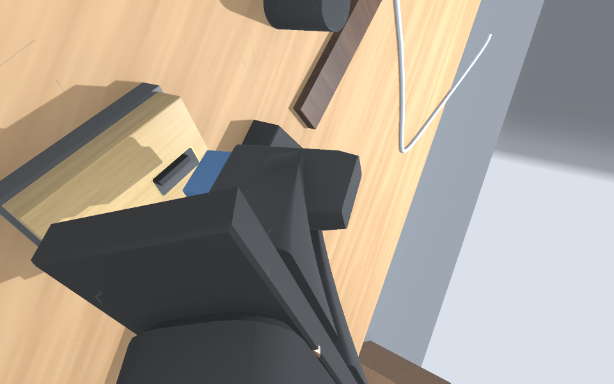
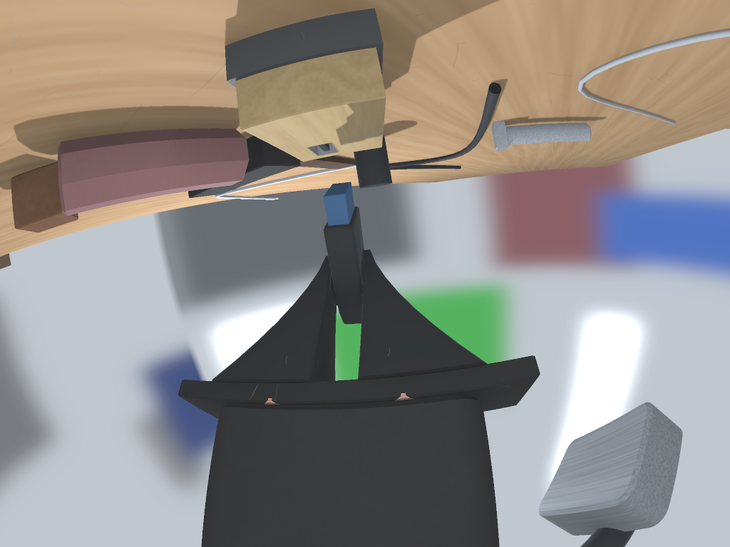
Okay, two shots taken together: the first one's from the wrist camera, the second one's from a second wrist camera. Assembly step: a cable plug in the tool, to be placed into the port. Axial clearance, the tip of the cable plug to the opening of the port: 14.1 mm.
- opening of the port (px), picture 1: (177, 171)
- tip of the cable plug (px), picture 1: (199, 176)
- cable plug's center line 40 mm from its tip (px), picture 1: (320, 188)
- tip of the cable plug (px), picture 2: (338, 188)
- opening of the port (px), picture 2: (324, 149)
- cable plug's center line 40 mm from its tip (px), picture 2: (353, 289)
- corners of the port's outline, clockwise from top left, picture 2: (307, 147), (331, 142), (338, 151), (318, 155)
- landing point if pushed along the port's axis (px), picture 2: (331, 147)
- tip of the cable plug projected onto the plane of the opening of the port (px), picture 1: (172, 166)
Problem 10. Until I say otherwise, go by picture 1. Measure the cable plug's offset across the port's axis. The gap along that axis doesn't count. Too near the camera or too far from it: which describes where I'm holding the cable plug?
Too near the camera.
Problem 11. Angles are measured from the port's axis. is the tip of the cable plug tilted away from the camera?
no
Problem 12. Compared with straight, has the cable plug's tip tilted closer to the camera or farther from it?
Closer to the camera.
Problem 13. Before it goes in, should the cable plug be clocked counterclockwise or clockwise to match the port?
clockwise
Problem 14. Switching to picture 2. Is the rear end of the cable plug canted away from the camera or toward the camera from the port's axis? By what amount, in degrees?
away, 17°
